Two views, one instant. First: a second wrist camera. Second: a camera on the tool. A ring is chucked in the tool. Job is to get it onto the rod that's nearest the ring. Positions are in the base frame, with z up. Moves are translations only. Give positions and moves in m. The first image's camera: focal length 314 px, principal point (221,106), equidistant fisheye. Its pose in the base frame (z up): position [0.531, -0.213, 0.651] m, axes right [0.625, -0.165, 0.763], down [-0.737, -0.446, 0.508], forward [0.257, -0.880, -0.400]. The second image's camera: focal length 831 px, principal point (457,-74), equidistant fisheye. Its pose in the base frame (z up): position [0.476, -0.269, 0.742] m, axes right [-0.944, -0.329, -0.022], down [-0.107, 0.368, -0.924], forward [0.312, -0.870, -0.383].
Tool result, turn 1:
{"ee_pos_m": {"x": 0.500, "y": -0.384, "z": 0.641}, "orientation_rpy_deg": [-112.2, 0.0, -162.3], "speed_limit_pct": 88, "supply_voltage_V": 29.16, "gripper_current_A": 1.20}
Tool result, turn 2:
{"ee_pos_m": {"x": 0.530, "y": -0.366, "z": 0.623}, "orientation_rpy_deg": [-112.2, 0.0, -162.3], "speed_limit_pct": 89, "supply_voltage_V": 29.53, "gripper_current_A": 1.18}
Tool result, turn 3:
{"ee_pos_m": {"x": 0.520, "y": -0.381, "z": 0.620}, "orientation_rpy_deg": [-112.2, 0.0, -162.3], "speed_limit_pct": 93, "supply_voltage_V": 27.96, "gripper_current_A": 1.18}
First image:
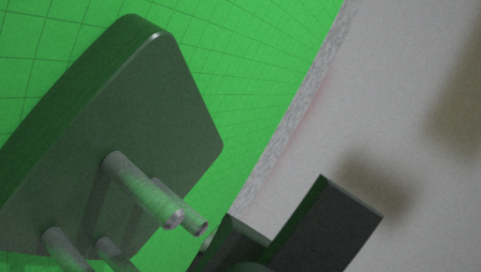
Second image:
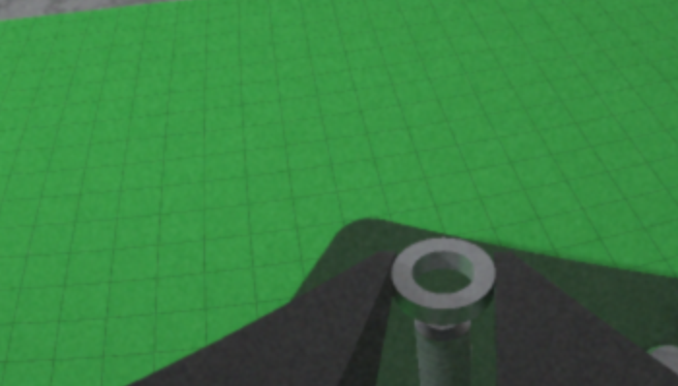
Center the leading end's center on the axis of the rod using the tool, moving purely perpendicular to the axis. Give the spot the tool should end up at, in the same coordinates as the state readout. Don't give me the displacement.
{"x": 0.519, "y": -0.378, "z": 0.620}
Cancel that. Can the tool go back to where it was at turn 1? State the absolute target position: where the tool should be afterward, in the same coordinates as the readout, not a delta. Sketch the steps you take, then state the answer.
Now at {"x": 0.520, "y": -0.381, "z": 0.620}
Move by {"x": -0.020, "y": -0.003, "z": 0.021}
x: 0.520 - 0.020 = 0.500
y: -0.381 - 0.003 = -0.384
z: 0.620 + 0.021 = 0.641
=> {"x": 0.500, "y": -0.384, "z": 0.641}
